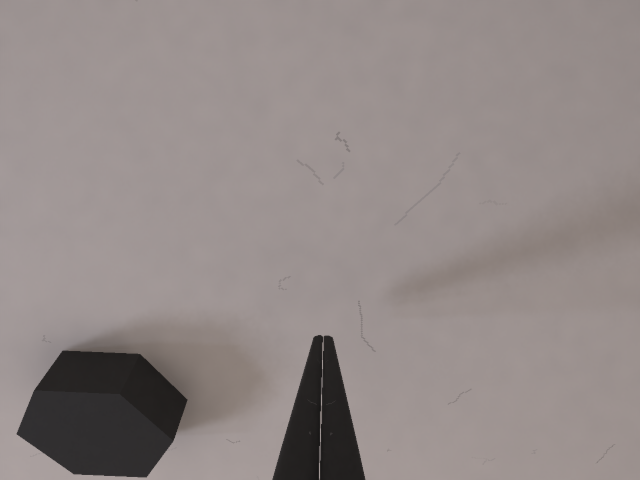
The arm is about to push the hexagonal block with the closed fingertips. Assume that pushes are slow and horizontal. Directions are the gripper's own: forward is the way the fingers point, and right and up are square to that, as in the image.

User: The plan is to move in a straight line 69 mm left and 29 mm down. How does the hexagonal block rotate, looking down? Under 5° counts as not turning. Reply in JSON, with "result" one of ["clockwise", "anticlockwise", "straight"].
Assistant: {"result": "anticlockwise"}

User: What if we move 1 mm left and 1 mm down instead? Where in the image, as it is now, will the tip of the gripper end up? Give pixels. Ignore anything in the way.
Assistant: (318, 345)
